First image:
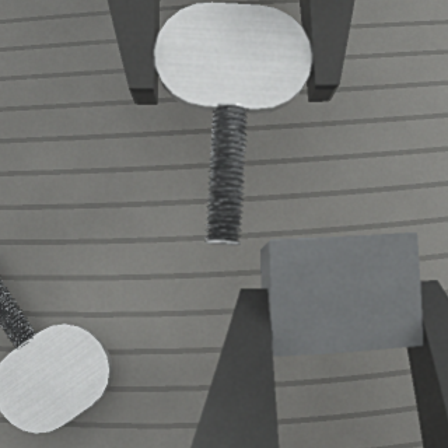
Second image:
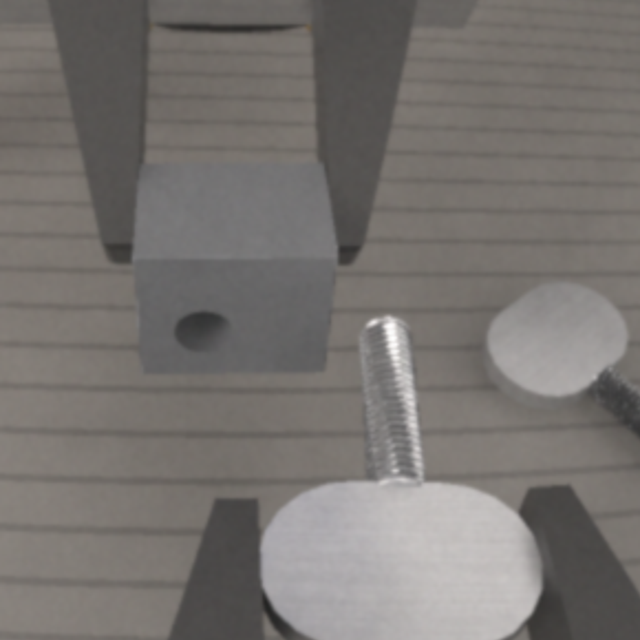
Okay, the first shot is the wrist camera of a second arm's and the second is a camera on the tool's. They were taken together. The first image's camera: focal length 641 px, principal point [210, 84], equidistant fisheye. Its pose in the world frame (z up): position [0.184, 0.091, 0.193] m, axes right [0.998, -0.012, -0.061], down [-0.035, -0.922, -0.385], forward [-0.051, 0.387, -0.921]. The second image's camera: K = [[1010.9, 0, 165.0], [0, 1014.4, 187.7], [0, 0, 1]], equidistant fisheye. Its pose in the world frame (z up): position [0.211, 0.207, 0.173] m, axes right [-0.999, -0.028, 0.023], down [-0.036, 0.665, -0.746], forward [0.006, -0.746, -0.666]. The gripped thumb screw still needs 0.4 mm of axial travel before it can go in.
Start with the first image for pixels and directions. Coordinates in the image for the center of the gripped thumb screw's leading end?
[222, 244]
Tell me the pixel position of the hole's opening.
[351, 241]
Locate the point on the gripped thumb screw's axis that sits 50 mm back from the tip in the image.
[234, 21]
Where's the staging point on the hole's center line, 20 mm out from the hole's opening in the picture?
[346, 149]
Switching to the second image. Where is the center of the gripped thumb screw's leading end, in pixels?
[385, 334]
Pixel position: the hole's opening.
[203, 332]
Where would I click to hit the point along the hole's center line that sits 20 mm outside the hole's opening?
[203, 439]
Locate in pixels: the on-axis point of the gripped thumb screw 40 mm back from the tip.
[400, 564]
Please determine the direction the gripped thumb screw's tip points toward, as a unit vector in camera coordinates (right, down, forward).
[0.10, -0.60, 0.80]
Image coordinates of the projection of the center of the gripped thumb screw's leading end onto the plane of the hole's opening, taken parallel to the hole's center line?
[385, 332]
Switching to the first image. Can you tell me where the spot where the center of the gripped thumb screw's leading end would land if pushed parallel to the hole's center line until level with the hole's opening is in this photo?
[222, 246]
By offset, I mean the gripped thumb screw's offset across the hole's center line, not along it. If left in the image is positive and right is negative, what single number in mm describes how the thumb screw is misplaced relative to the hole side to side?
+27.0 mm
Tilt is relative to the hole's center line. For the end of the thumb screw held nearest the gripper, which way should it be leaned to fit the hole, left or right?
left
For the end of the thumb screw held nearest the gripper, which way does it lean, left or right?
right
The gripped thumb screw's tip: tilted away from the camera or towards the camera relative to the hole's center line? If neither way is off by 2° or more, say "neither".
neither
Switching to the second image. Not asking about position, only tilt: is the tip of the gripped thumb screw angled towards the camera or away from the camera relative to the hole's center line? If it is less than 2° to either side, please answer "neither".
neither
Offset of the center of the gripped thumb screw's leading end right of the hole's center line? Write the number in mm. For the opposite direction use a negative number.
26.8
